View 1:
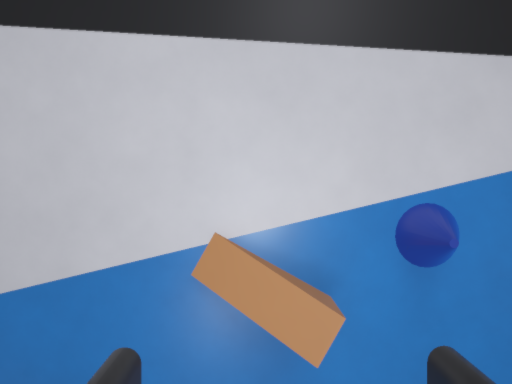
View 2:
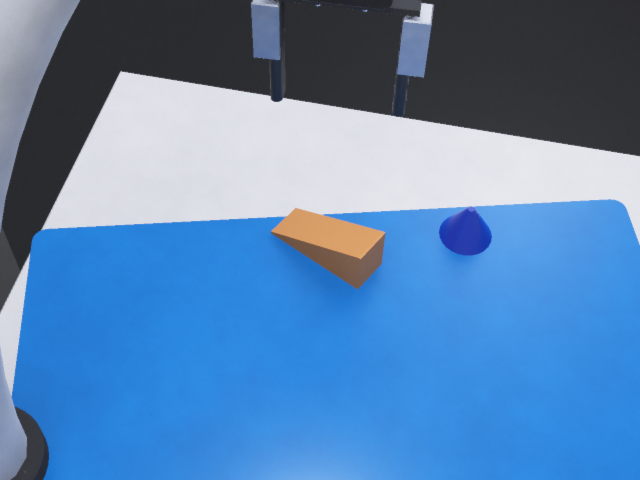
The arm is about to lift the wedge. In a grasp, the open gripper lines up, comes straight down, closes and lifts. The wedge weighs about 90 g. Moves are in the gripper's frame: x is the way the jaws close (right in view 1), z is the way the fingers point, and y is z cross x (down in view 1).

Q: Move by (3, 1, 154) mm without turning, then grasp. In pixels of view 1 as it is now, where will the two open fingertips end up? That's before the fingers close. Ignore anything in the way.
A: (210, 268) and (331, 267)

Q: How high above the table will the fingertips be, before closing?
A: 20 mm

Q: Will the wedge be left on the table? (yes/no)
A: yes
